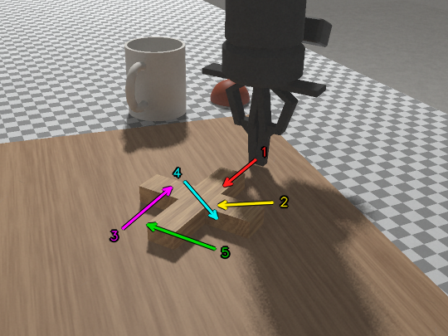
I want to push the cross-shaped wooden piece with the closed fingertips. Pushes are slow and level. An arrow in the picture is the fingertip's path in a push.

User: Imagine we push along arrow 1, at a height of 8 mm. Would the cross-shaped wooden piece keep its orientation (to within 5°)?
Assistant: Yes.
